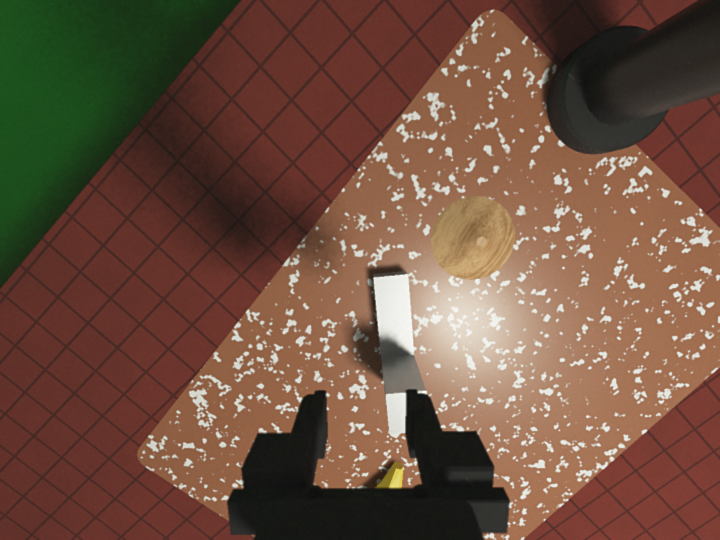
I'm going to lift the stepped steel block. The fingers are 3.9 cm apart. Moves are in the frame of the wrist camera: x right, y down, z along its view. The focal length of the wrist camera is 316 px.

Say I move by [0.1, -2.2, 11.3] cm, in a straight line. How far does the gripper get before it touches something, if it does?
All the way

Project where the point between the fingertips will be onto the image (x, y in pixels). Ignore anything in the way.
[364, 327]

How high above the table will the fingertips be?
3.0 cm
